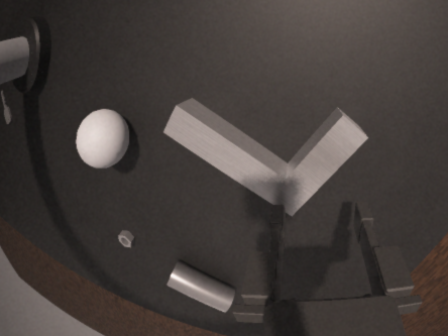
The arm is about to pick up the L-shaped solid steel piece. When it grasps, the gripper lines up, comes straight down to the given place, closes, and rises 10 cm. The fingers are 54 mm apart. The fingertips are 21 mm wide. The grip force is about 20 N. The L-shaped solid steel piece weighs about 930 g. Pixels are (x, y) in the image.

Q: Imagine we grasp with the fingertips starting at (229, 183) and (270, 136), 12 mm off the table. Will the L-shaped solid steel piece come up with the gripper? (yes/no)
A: yes
